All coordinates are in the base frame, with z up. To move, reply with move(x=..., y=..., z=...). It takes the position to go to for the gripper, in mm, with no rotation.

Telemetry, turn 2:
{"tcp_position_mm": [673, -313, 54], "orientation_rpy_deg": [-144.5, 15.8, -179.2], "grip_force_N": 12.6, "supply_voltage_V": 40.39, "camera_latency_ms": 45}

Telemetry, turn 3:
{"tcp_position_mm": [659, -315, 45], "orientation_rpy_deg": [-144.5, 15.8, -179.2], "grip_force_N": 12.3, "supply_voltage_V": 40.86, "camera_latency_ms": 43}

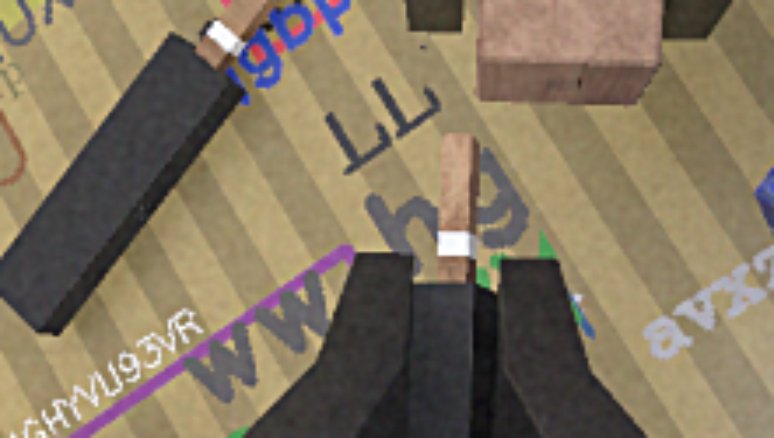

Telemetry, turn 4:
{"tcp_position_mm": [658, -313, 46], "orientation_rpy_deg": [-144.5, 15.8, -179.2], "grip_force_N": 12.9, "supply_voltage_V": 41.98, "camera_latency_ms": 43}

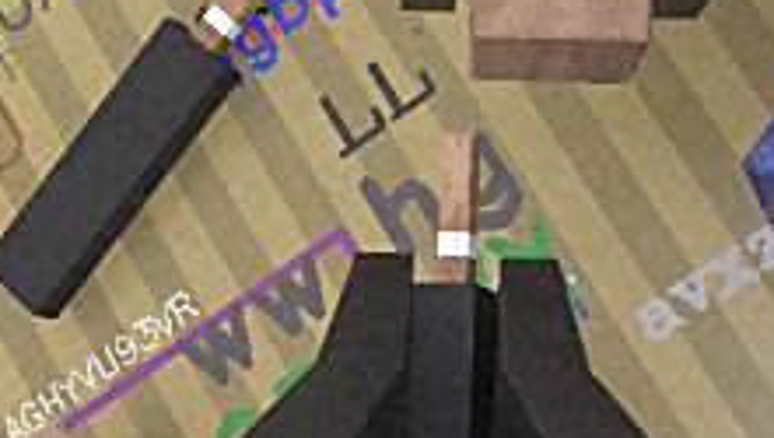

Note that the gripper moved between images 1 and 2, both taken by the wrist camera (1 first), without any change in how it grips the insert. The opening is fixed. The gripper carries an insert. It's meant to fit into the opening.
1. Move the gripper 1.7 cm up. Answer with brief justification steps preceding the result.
Now at [658, -313, 46]
Move by [0, 0, 17]
x: 658 + 0 = 658
y: -313 + 0 = -313
z: 46 + 17 = 63
Answer: move(x=658, y=-313, z=63)
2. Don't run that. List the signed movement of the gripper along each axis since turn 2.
[-15, 0, -8]
